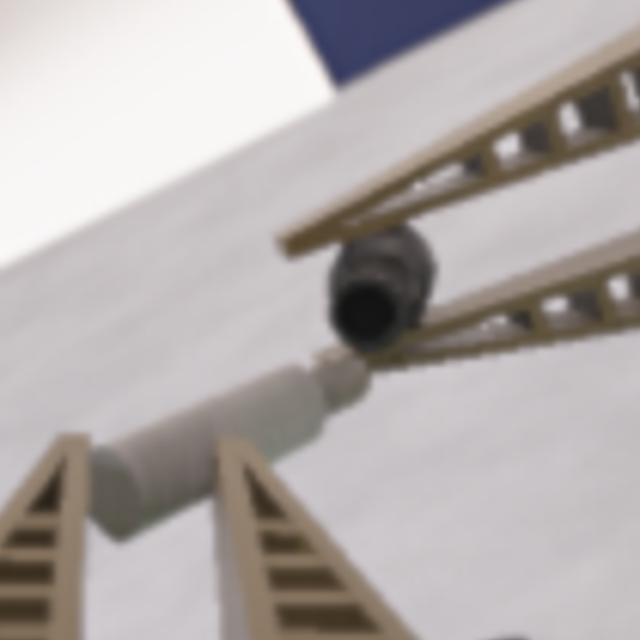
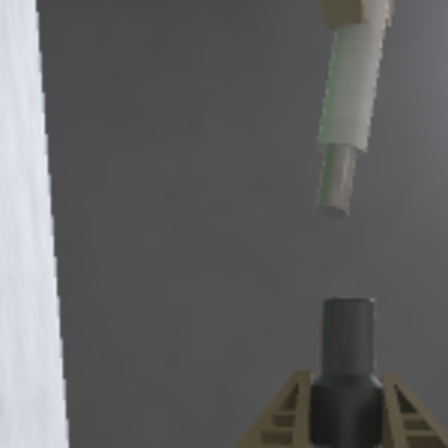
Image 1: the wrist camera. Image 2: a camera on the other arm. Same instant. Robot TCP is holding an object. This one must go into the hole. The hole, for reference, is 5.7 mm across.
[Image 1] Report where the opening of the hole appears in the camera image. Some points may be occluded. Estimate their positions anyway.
(367, 313)
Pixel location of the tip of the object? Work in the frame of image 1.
(347, 379)
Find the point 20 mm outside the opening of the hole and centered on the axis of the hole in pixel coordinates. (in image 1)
(346, 361)
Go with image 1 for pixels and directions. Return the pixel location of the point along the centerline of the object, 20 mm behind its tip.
(251, 426)
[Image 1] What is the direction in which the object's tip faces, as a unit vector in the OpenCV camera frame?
[0.52, -0.23, 0.82]
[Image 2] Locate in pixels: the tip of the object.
(331, 212)
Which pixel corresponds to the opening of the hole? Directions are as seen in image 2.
(349, 298)
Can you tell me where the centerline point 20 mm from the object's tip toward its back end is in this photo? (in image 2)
(349, 97)
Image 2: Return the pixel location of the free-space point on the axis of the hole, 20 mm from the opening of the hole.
(352, 166)
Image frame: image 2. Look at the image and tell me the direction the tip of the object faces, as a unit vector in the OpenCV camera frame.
[-0.15, 0.96, -0.23]
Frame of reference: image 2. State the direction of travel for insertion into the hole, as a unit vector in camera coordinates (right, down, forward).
[-0.03, 1.00, 0.06]
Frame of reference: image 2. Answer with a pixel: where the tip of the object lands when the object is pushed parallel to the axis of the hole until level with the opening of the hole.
(329, 298)
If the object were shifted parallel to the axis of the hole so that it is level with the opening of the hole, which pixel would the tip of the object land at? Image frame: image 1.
(361, 347)
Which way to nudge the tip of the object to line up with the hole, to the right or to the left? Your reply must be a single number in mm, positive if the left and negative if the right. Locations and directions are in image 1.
0
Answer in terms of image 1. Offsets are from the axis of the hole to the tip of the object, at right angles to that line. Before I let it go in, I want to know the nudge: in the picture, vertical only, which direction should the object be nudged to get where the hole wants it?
Up
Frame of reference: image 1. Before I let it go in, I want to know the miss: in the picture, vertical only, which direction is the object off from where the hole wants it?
Down
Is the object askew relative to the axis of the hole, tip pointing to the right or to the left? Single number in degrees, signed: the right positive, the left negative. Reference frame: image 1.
18
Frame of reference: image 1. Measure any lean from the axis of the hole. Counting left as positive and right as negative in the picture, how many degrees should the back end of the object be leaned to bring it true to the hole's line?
-18°
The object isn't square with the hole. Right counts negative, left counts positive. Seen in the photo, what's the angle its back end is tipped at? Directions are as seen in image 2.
-7°
